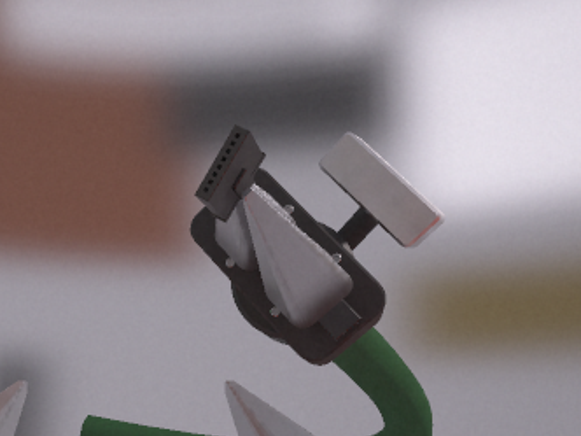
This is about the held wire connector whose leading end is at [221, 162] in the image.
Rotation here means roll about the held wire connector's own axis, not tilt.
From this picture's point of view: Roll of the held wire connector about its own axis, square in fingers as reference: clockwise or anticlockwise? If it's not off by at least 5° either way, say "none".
Anticlockwise
